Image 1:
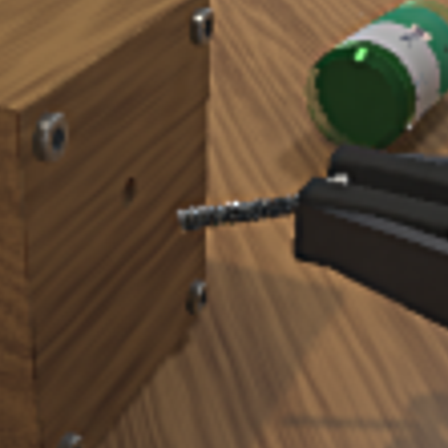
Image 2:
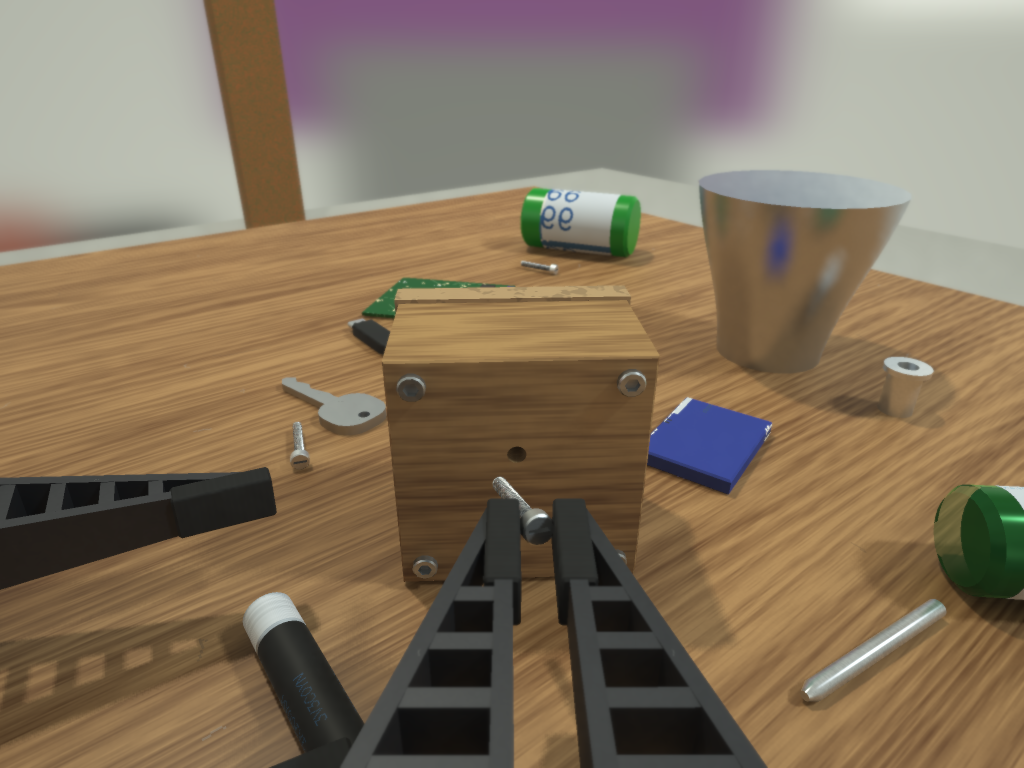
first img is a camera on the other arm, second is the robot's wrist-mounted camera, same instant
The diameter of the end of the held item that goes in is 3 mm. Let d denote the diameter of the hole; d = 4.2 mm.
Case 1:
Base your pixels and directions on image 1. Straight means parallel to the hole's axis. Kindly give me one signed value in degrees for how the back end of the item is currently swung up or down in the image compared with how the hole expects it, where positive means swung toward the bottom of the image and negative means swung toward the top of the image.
-20.1°

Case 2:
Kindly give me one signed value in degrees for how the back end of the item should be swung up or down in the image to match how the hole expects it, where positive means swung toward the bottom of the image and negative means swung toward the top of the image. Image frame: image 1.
+20.1°

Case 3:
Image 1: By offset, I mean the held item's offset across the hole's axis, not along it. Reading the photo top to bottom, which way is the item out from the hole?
Toward the bottom

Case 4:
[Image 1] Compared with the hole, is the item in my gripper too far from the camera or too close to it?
It's too close to the camera.

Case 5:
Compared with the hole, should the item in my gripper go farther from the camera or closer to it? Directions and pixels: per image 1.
It should go farther from the camera.

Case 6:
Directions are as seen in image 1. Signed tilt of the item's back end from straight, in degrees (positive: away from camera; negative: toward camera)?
+7.4°

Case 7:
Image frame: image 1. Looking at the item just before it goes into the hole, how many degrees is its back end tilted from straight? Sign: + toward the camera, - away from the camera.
-7.4°
